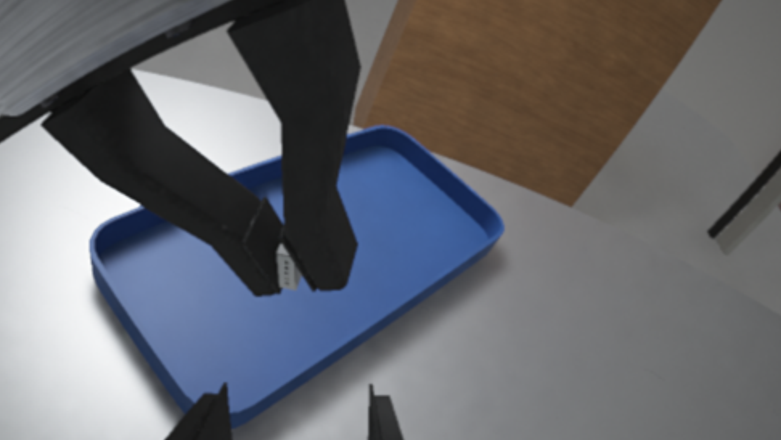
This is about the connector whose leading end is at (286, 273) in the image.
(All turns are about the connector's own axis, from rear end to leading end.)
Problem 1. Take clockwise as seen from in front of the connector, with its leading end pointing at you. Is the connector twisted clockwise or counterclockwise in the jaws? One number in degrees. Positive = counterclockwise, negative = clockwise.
-25
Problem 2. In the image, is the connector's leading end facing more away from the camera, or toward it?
Toward
